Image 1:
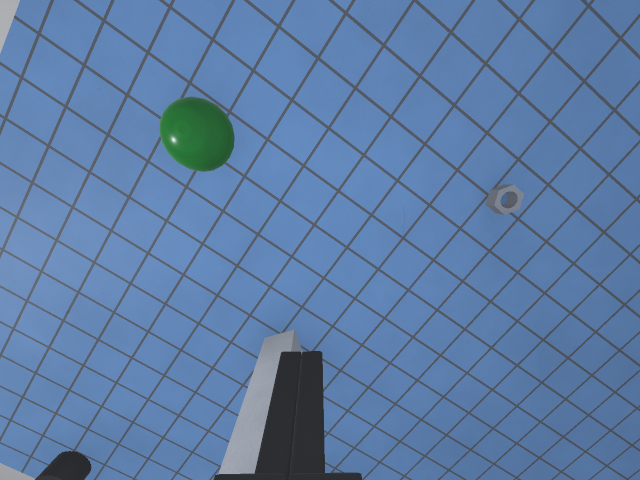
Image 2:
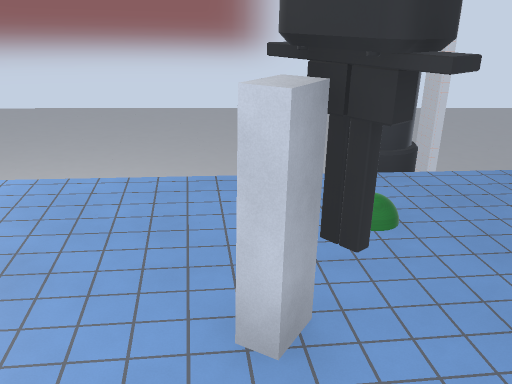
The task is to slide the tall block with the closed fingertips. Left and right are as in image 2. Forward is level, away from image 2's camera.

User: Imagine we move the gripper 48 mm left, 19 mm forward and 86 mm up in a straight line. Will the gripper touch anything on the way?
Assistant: Yes
